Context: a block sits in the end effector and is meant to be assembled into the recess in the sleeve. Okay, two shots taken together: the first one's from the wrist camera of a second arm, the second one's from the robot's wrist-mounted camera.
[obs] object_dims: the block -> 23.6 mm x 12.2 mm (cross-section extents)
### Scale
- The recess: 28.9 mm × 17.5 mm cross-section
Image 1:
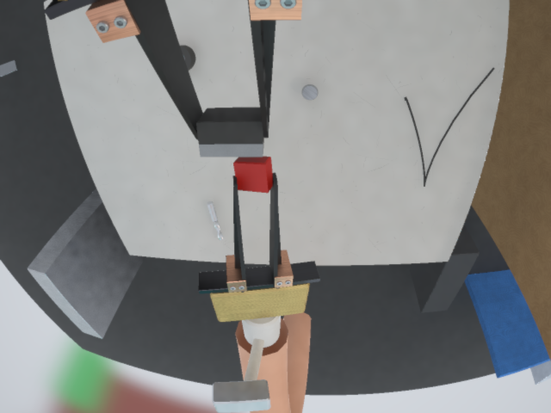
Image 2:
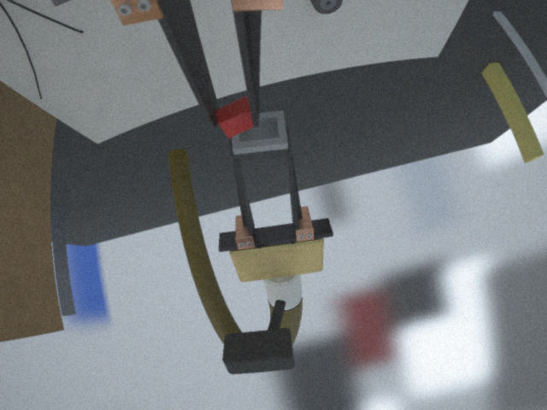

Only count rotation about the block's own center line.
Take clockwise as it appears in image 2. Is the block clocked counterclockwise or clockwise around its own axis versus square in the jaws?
counterclockwise
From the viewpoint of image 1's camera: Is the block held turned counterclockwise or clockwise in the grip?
clockwise
